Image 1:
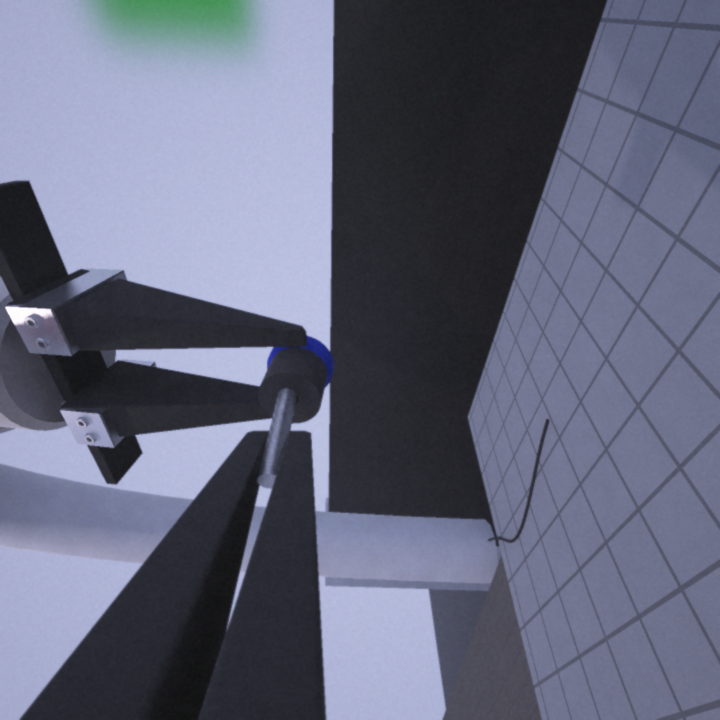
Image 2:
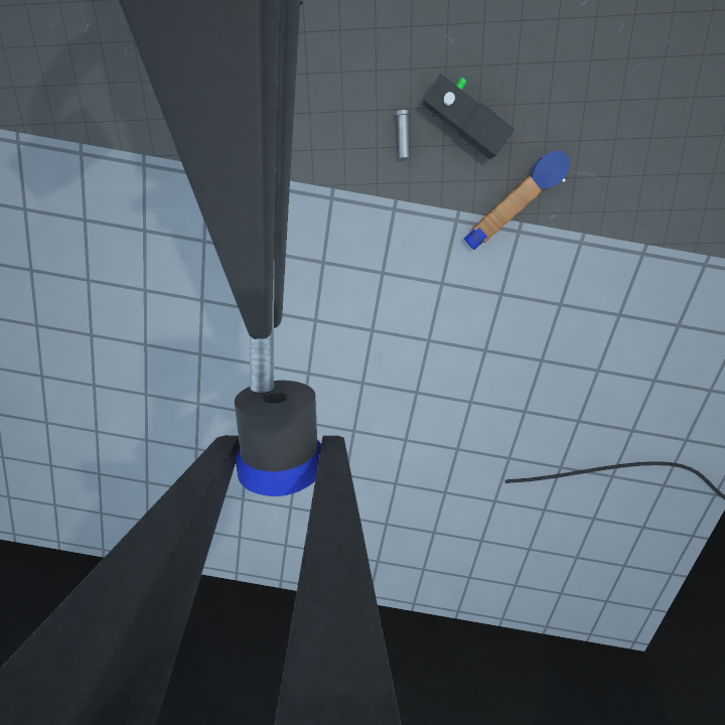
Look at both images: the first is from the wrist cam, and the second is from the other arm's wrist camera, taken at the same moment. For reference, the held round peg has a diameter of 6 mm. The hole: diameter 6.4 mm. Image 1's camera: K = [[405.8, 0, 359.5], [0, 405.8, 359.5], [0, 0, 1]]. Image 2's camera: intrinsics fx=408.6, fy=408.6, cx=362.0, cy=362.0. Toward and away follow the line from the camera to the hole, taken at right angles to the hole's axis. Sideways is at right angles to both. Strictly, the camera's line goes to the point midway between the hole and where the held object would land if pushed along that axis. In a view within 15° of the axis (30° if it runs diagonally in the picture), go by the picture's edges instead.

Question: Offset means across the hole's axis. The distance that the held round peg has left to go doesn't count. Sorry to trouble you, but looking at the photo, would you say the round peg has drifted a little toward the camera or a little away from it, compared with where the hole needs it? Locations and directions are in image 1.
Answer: toward
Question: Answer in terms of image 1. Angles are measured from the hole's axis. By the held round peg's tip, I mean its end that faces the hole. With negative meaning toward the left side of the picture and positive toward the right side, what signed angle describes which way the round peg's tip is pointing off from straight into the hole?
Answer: -5°
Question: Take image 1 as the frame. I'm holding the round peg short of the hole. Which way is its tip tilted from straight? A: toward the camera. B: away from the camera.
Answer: A
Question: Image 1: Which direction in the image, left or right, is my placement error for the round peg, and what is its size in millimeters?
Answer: Left, 1 mm
